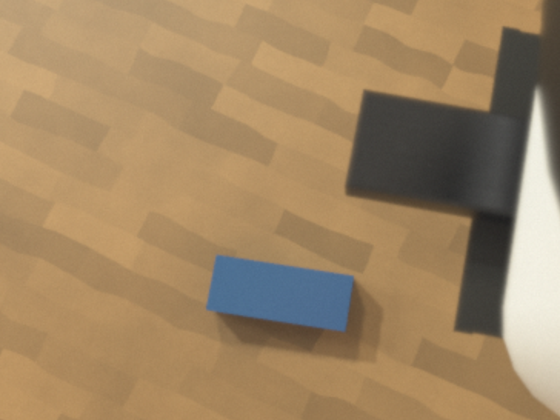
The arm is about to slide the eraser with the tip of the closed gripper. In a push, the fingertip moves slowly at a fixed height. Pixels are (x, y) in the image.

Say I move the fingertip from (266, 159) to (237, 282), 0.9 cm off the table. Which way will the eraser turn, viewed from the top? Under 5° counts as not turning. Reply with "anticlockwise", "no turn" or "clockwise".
anticlockwise
